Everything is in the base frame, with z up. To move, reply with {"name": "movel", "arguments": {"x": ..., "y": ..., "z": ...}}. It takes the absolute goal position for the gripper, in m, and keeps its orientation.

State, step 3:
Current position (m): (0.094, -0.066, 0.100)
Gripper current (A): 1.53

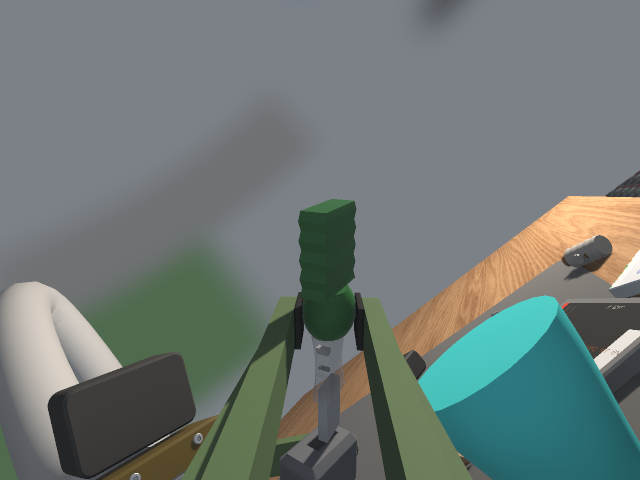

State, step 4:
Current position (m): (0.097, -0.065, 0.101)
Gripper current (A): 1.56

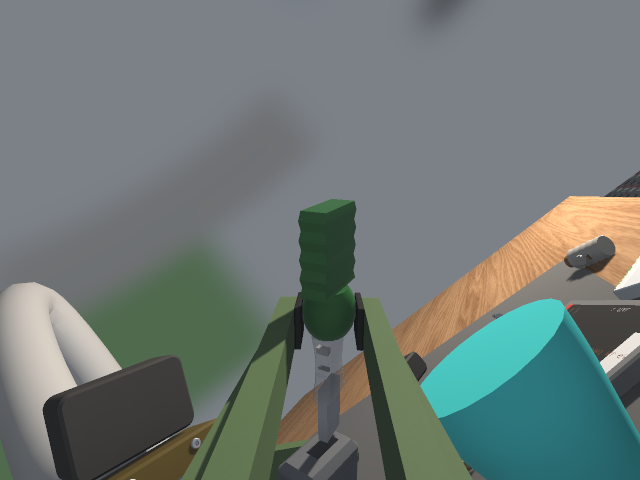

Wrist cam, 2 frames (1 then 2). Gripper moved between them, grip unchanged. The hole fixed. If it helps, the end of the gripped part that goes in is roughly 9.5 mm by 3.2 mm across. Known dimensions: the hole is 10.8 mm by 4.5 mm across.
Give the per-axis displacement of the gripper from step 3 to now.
(0.003, 0.001, 0.001)

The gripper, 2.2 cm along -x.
{"name": "movel", "arguments": {"x": 0.075, "y": -0.065, "z": 0.101}}
